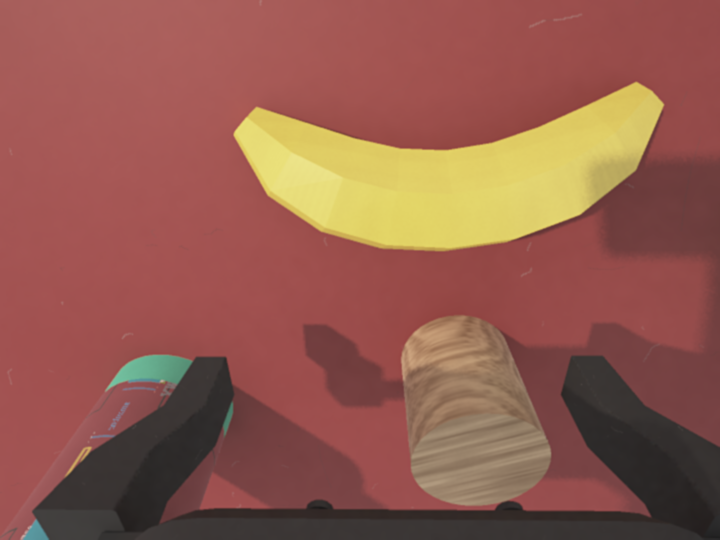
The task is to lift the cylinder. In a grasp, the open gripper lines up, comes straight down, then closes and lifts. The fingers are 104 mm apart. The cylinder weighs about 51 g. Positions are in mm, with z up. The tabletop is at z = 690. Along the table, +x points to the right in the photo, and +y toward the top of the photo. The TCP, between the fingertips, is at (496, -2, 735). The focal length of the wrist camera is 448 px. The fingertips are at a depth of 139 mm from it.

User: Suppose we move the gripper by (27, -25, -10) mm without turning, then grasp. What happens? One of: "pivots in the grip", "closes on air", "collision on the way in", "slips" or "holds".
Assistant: holds

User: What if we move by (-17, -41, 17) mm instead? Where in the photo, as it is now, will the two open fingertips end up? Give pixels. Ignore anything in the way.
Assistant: (181, 507) and (503, 509)

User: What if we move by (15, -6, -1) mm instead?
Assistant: (281, 390) and (609, 390)

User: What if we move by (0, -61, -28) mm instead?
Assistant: (267, 438) and (509, 439)

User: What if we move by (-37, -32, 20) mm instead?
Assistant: (108, 498) and (444, 500)

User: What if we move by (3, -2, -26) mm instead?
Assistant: (259, 331) and (546, 330)

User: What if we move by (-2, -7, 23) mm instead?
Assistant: (204, 454) and (585, 455)
